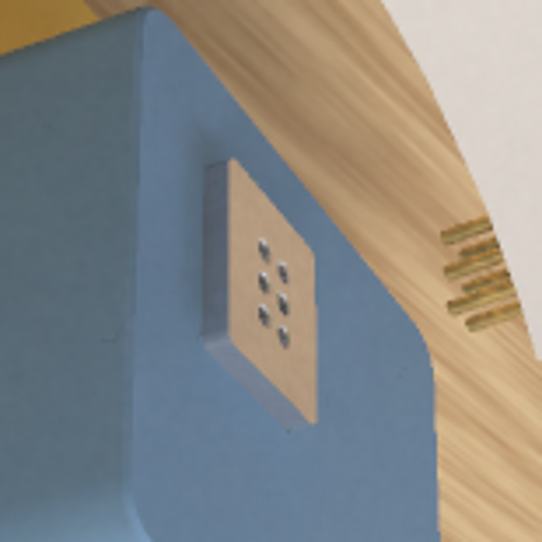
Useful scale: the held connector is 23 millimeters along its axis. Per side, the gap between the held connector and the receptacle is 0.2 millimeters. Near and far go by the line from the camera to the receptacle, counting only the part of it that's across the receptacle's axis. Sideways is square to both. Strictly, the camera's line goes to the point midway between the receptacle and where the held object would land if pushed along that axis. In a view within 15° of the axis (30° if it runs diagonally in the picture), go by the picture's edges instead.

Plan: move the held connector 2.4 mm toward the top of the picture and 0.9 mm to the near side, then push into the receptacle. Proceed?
Not yet. Tilt the held connector's tail end 3° toward the bottom of the picture and 4° to the far side, pivoting on its tip. Roll it 6° clockwise, as seen from its tail end. Then make that move, and guide it straight in.

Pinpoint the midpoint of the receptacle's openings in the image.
(274, 294)

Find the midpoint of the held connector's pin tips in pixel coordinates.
(456, 282)

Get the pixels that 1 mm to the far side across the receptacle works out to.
6.0

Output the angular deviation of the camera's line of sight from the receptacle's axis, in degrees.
67

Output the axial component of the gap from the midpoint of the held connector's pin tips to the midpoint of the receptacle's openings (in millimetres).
12.2

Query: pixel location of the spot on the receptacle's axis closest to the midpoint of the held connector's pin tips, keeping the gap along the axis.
(441, 246)

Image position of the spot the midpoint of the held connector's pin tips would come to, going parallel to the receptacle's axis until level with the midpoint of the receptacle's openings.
(290, 328)
